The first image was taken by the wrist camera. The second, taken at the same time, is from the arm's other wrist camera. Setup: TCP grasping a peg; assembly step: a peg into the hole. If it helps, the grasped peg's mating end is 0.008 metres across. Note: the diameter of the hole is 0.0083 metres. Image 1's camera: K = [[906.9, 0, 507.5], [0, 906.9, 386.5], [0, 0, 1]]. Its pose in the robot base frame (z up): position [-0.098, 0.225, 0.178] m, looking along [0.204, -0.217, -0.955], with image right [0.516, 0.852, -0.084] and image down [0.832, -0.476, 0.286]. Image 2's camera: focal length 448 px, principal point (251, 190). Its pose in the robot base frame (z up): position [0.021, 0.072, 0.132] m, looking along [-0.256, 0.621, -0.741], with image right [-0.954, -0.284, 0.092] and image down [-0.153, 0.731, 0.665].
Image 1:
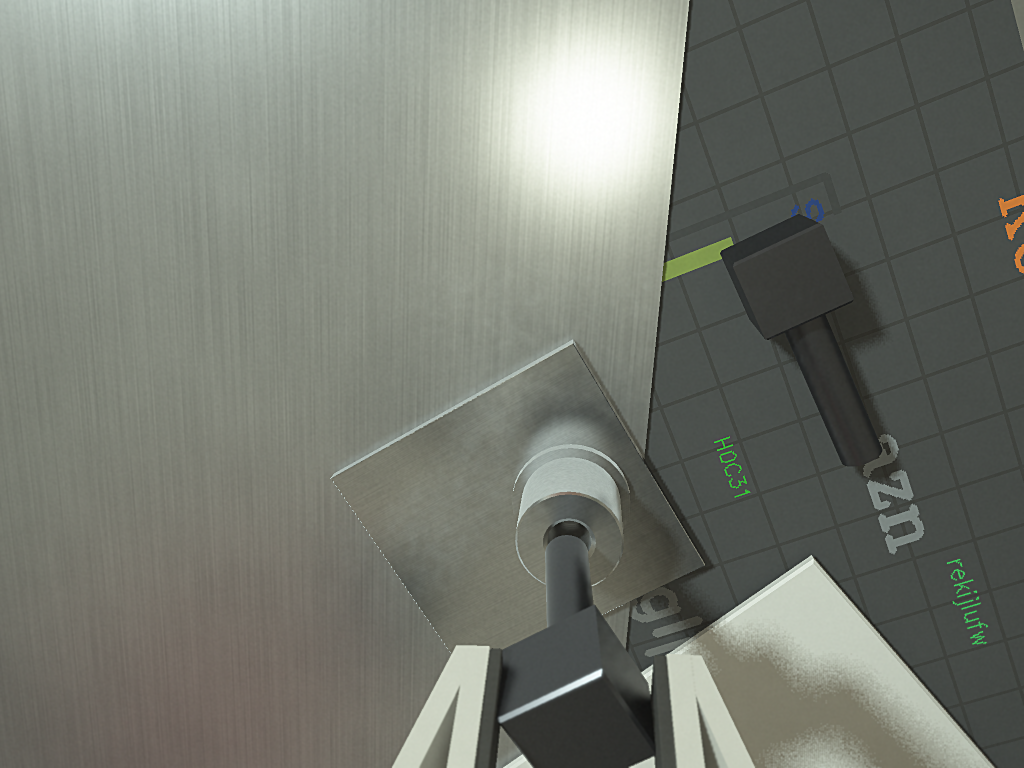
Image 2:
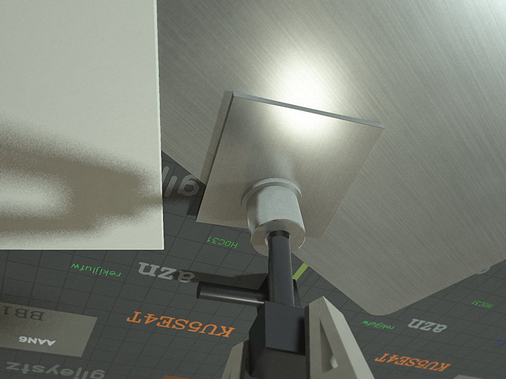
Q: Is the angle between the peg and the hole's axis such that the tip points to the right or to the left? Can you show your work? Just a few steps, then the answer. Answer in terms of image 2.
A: Tip at (278, 243)
30 mm back along its center line: (282, 315)
If it were straight, that would be at (292, 316)
The difference has a component of 9.4 px to the left
At about 3.25 px/mm, that's 9.4 / 3.25 = 2.9 mm
Its back end leans asin(2.9 / 30) = 6° that way, so its tip points to the right
Answer: Right

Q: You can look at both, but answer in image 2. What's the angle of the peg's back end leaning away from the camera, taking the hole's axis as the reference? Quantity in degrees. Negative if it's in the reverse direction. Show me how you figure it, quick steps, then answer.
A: If it were straight, the peg would be seen about 49° from end-on
It's seen about 47° from end-on
Its back end leans 49 - 47 = 2° nearer to the camera, so its tip points further from the camera
Answer: -2

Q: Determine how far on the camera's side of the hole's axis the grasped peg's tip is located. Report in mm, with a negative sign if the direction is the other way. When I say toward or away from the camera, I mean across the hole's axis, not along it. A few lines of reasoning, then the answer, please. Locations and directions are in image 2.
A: Image 2: tip at (278, 243), hole at (278, 239)
Image 1: tip at (566, 553), hole at (569, 542)
Let g be the gap along the axis, d the offset away from image 2's camera, and s the offset to the right in image 2
s ≈ -0.1 mm
In image 2 it looks 1.5 mm out along the axis: 0.75 g + 0.66 d = 1.5
In image 1 it looks 2.0 mm out along the axis: 0.44 g - 0.76 d - 0.47 s = 2.0
Solving: g = 2.8 mm, d = -0.9 mm
Answer: 0.9
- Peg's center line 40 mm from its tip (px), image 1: (576, 703)
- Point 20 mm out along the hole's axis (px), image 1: (566, 596)
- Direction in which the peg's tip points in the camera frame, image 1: [0.02, -0.37, 0.93]
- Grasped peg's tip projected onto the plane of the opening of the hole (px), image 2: (277, 237)
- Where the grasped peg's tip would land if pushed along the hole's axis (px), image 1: (566, 546)

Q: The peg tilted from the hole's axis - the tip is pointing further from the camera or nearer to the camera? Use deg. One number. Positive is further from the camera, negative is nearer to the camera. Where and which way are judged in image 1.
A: -5

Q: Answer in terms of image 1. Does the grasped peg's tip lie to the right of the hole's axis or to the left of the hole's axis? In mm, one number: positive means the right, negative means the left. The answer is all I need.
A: -0.4

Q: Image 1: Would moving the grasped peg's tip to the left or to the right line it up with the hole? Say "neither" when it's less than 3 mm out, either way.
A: neither

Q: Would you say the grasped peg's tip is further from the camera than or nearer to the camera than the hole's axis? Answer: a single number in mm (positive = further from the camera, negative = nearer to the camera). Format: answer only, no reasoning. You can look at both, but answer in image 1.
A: 0.9

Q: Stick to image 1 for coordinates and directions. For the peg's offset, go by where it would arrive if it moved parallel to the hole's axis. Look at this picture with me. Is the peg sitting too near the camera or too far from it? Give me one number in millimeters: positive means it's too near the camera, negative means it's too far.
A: -0.9 mm
